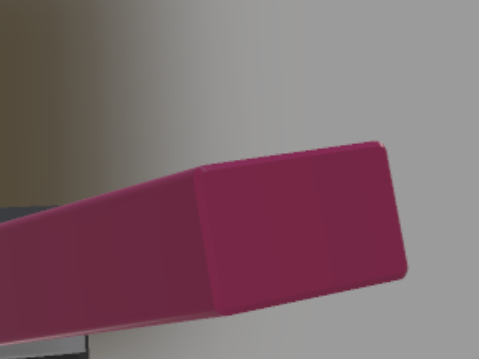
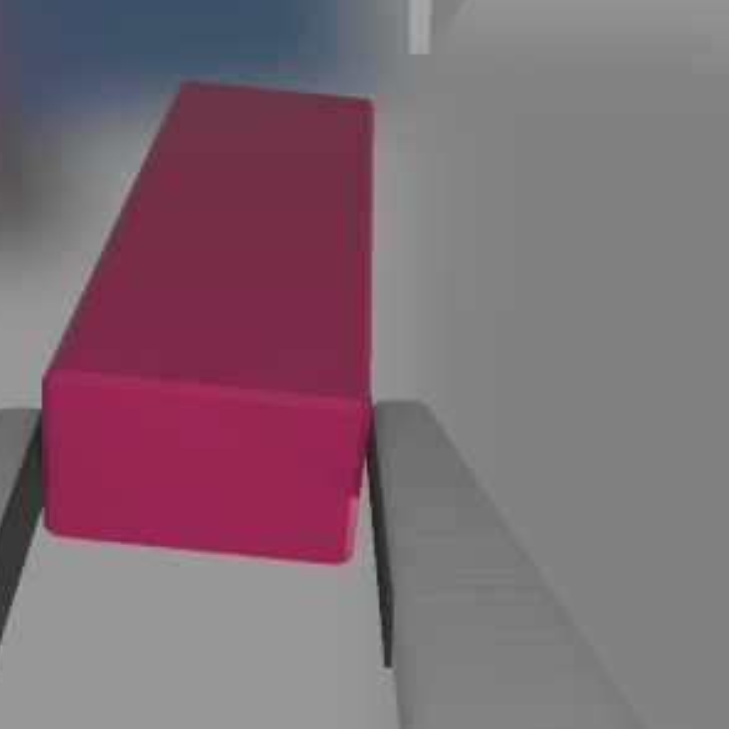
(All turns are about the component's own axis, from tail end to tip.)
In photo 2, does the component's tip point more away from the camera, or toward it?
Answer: Away

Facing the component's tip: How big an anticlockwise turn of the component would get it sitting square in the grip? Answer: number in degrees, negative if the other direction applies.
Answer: -6

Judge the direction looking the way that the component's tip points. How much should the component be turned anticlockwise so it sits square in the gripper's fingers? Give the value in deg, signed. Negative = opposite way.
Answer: +6

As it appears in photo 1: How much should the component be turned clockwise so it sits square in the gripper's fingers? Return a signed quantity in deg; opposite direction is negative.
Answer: +6
